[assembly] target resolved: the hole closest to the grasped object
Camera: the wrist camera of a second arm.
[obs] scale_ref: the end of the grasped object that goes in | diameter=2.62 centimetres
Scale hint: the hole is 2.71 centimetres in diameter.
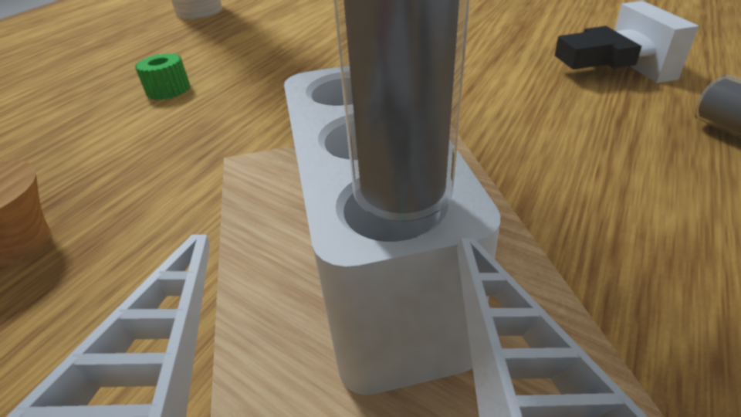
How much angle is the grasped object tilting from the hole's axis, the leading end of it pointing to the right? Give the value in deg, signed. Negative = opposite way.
-1

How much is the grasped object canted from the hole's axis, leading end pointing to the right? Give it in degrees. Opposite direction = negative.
-1

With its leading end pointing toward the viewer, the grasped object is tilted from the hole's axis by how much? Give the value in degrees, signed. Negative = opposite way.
-2

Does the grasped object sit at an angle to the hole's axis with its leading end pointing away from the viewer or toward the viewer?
Away

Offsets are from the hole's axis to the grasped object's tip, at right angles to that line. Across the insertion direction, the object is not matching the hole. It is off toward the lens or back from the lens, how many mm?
Toward the lens, 2.9 mm.

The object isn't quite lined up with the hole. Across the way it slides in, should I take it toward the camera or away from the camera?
away

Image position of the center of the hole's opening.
[391, 202]

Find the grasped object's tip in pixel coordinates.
[402, 189]

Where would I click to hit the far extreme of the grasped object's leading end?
[401, 162]

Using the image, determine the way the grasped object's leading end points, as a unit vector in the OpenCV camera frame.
[0.06, 0.74, 0.66]

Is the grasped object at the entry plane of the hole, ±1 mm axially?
No

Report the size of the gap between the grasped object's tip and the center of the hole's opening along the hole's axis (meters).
0.0065 m

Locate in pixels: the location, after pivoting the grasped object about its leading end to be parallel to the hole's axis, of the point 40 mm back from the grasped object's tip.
[398, 37]

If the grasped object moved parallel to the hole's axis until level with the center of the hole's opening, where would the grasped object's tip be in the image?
[403, 208]

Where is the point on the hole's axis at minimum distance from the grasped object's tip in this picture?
[390, 183]
